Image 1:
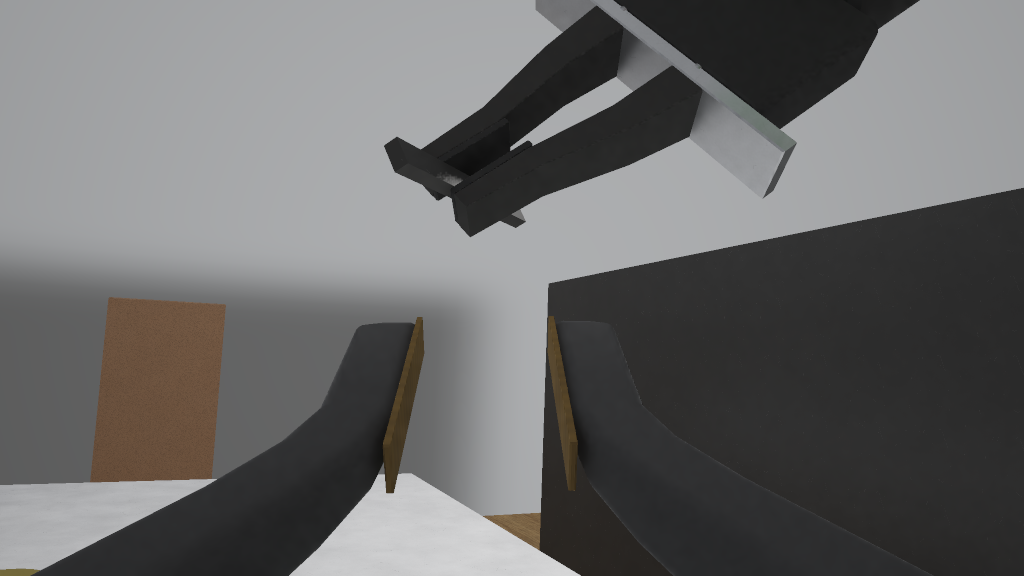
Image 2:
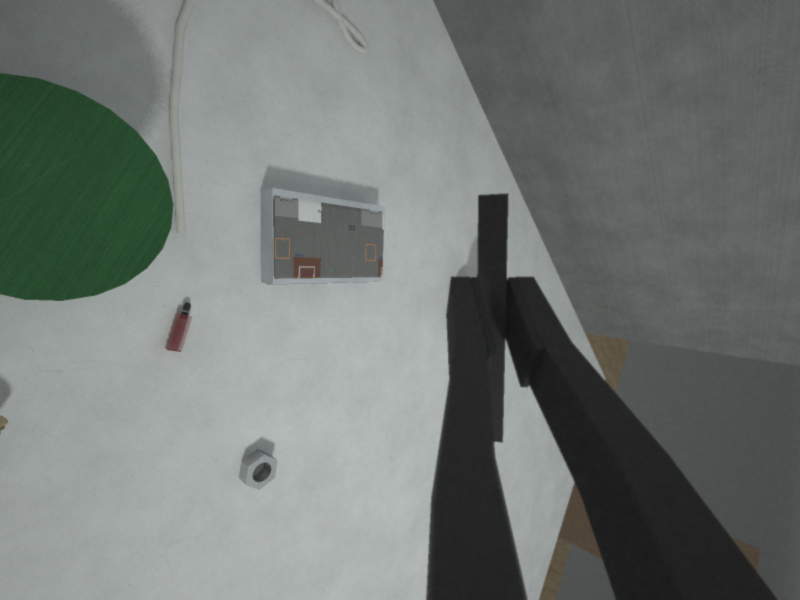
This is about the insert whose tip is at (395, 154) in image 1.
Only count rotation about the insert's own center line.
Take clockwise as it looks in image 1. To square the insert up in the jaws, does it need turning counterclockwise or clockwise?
counterclockwise
